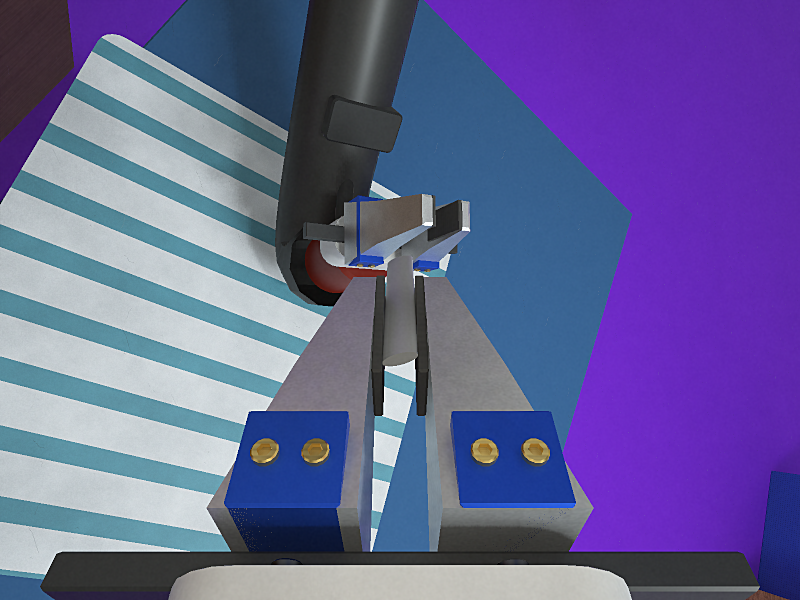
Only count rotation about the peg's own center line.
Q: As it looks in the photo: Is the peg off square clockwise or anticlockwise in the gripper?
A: Anticlockwise
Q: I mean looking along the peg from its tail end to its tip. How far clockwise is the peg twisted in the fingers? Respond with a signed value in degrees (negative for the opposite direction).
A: -19
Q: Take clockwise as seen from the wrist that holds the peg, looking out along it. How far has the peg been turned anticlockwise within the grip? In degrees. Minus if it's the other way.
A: +19
